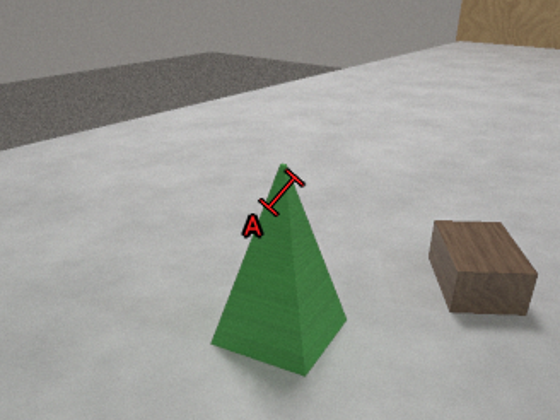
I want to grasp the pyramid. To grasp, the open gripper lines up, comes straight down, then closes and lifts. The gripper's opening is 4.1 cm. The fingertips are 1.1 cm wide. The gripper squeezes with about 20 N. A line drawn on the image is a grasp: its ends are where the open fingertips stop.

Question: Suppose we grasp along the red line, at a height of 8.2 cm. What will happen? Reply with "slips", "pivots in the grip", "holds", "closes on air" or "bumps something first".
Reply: holds
